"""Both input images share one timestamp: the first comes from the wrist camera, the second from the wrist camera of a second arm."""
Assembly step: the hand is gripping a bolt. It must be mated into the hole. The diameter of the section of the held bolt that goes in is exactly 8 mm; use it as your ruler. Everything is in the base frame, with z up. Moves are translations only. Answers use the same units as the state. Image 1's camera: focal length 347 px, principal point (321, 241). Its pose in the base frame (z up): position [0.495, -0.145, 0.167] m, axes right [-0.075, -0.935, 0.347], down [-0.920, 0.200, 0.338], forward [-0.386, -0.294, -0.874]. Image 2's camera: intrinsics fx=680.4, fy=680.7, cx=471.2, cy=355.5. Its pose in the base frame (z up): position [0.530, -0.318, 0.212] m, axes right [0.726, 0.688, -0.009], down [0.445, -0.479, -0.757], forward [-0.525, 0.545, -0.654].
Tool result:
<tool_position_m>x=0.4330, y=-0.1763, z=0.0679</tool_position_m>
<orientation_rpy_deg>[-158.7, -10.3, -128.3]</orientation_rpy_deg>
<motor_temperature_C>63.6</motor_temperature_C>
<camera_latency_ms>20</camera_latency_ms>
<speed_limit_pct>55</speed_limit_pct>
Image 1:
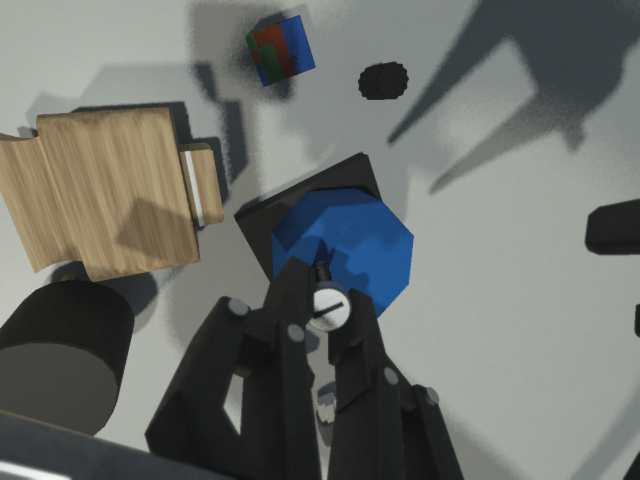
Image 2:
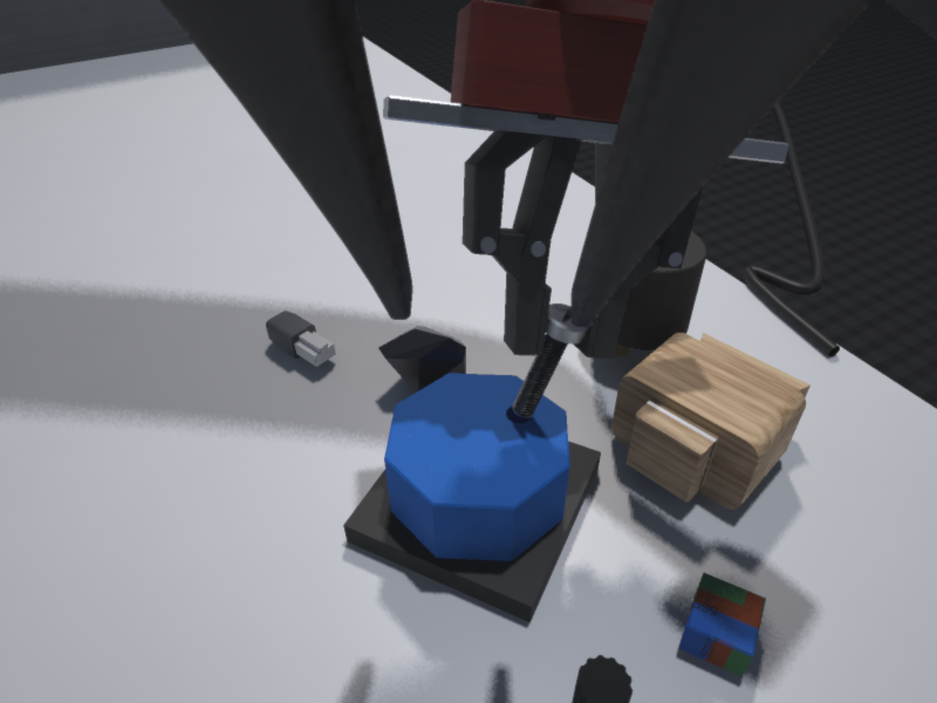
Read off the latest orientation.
[-158.7, -10.3, -128.3]
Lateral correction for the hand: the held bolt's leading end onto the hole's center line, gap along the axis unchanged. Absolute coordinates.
x=0.4316, y=-0.1762, z=0.0679
